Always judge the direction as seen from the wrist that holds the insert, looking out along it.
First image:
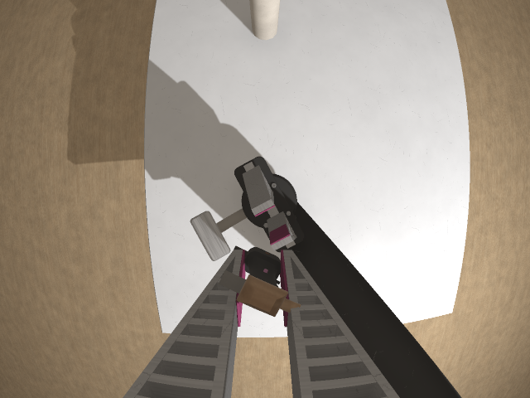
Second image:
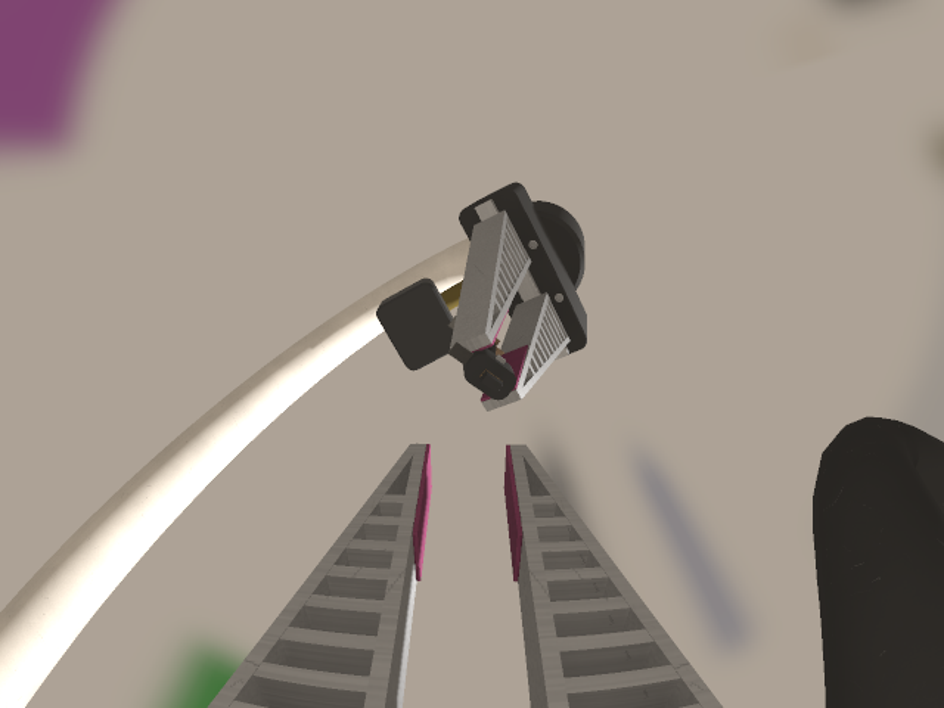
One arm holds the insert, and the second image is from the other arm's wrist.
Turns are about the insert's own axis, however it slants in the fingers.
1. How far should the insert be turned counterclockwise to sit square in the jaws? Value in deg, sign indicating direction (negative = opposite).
25

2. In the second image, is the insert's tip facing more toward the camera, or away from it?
Toward

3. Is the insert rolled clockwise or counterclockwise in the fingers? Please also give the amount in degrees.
25° clockwise
